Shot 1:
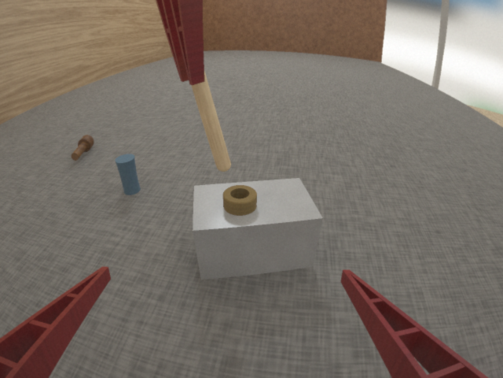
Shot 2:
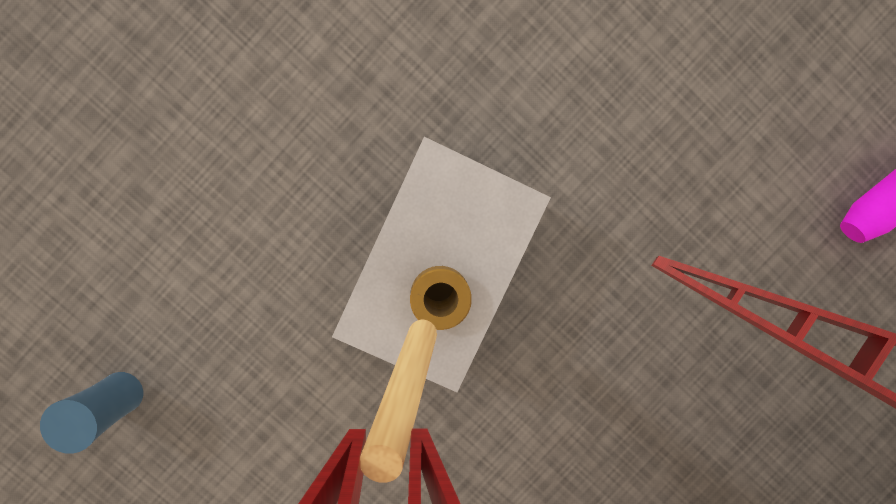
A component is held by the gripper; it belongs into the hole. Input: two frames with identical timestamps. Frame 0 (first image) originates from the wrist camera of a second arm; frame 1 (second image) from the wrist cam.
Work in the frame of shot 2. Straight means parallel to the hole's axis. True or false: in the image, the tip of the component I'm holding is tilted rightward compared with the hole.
True
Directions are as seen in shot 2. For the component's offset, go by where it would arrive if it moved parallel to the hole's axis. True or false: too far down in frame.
True
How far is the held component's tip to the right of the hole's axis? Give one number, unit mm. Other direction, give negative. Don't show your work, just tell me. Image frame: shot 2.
-4
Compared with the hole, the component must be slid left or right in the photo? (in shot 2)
Right
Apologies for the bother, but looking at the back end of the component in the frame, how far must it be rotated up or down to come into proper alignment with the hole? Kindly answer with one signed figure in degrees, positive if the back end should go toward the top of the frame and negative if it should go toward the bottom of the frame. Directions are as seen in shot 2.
+11°
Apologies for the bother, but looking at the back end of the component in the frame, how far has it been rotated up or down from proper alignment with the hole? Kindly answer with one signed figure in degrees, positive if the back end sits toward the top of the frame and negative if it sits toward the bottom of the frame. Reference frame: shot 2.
-11°
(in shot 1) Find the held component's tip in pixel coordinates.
[225, 170]
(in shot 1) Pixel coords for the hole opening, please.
[239, 193]
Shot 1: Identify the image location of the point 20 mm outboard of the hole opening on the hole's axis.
[239, 150]
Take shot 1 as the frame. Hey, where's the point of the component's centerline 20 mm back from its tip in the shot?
[211, 125]
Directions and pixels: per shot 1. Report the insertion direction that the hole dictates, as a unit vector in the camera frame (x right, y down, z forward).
[-0.01, 0.85, 0.53]
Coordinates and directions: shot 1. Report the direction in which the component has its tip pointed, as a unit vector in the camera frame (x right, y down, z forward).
[0.22, 0.83, 0.51]
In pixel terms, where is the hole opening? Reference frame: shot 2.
[440, 299]
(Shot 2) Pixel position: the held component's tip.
[424, 328]
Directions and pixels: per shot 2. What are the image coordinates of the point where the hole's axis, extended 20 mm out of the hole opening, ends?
[444, 317]
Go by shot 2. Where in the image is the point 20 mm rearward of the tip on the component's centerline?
[410, 372]
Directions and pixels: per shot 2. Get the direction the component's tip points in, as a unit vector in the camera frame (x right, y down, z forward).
[0.09, -0.28, 0.96]
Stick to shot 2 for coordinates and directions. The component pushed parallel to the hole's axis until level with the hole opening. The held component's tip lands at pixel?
[424, 318]
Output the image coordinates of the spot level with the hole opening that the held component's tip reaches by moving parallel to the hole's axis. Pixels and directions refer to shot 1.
[226, 192]
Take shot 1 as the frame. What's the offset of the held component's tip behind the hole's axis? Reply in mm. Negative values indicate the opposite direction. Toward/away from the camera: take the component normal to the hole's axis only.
1
